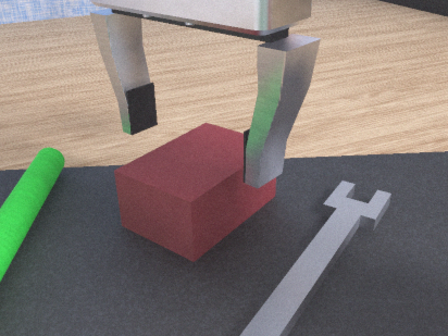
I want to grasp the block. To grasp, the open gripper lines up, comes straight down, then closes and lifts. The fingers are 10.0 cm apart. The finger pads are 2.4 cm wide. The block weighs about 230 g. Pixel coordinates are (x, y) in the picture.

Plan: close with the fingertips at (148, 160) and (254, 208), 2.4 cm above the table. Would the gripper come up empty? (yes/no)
no
